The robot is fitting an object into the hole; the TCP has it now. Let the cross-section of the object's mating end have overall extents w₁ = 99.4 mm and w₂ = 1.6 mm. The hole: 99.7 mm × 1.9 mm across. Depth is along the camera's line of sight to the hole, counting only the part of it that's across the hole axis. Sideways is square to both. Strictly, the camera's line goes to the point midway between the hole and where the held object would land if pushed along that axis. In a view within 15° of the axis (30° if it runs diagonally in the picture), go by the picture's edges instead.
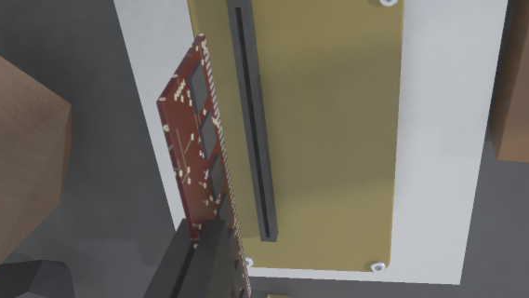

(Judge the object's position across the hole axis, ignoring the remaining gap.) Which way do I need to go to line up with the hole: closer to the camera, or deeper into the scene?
Deeper into the scene.
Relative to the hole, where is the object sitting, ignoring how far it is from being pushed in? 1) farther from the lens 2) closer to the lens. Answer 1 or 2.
2
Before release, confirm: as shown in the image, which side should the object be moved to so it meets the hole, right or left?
Right
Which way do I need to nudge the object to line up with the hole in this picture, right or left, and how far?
Right, 3.0 mm
